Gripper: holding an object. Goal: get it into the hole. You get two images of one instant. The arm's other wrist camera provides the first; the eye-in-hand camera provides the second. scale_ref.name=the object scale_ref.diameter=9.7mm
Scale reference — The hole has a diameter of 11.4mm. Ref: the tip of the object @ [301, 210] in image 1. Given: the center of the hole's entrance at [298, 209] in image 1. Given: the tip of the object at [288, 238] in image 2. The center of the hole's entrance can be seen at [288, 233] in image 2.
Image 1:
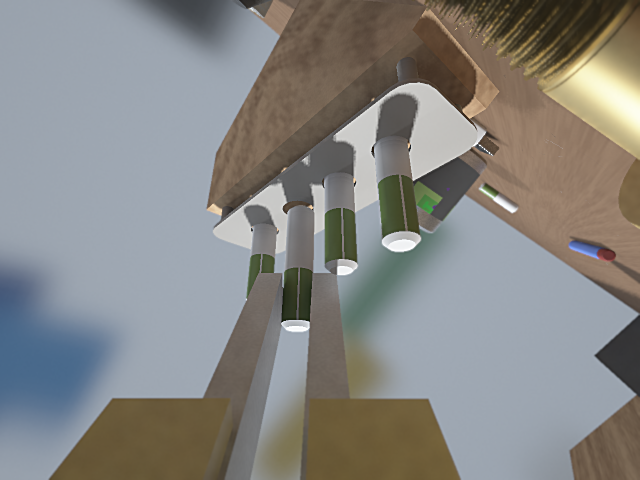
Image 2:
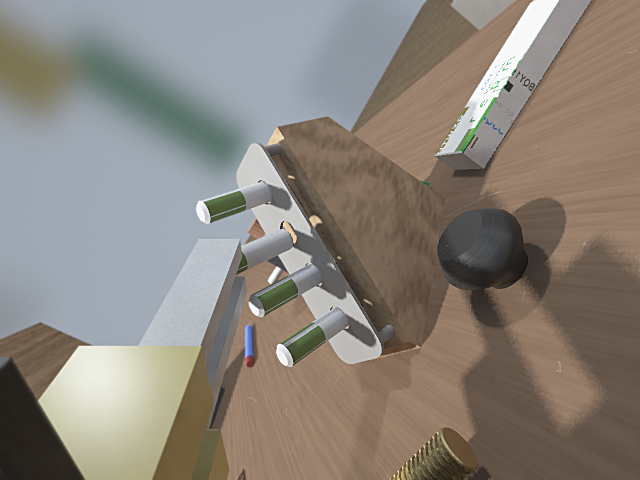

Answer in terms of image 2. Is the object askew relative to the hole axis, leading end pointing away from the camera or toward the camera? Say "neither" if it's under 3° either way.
neither
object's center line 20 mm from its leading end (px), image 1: [299, 260]
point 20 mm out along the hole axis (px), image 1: [296, 258]
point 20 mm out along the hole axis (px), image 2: [250, 249]
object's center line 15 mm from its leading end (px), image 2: [260, 250]
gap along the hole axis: 1.5 mm
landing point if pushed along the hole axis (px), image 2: [290, 237]
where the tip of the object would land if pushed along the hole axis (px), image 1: [301, 206]
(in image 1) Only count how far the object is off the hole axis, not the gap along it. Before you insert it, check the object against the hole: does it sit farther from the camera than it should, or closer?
Closer
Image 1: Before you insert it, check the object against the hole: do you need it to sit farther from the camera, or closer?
Farther
